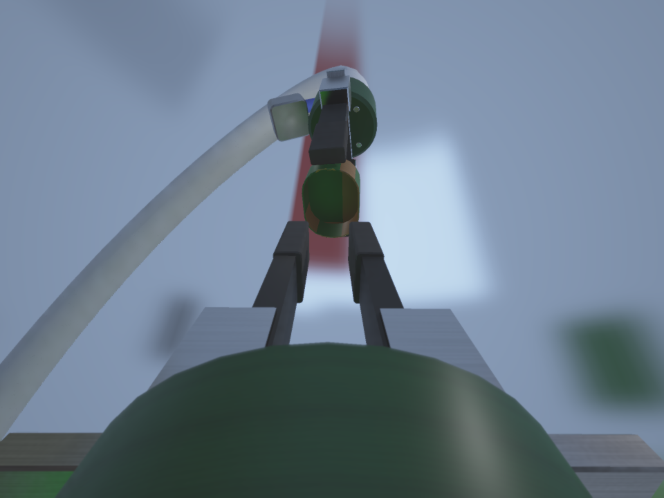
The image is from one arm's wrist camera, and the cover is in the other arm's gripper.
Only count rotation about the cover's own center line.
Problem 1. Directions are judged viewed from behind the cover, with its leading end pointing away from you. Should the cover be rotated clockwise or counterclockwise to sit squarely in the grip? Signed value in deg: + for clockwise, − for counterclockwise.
4
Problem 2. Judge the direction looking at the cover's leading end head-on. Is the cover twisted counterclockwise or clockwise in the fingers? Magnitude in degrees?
4 degrees clockwise
